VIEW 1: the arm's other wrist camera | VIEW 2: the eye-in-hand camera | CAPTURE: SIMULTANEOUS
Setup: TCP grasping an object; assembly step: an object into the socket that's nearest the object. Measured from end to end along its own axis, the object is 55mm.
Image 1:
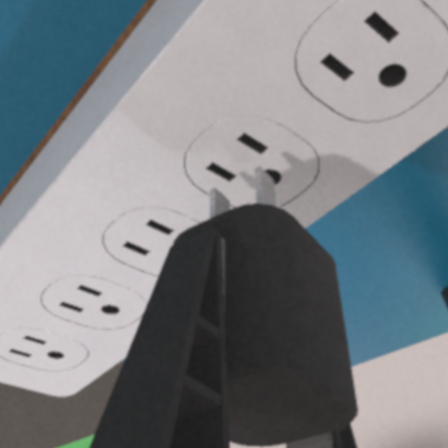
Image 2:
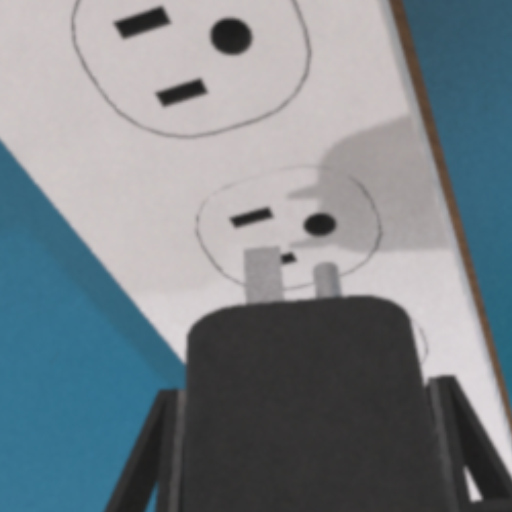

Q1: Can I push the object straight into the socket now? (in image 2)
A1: No. Roll the object 17 deg anticlockwise, as seen from its rear end. Then push it straight in.
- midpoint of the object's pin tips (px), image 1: [253, 195]
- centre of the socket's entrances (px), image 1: [252, 167]
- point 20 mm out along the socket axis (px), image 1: [253, 227]
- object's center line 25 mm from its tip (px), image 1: [258, 281]
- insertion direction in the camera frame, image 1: [-0.04, -0.77, 0.64]
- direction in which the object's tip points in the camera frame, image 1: [-0.06, -0.78, 0.62]
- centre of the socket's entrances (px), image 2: [290, 233]
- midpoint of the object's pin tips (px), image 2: [292, 271]
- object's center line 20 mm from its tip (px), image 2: [301, 361]
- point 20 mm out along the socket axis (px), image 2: [294, 316]
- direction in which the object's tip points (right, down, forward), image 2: [-0.11, -0.76, 0.64]
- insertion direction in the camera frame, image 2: [-0.07, -0.77, 0.63]
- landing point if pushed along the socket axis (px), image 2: [291, 232]
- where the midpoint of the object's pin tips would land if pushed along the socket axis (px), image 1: [253, 167]
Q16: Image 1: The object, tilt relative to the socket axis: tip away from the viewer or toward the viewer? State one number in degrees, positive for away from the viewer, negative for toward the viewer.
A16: -1
